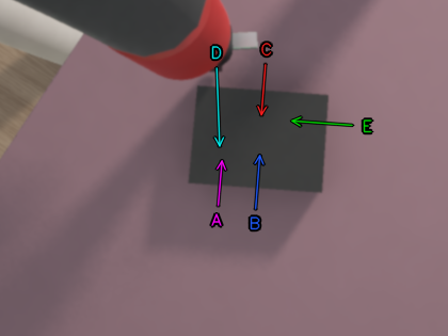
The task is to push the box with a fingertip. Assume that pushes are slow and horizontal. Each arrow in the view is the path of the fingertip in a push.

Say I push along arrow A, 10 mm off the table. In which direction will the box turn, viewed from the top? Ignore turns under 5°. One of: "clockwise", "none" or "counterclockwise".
clockwise
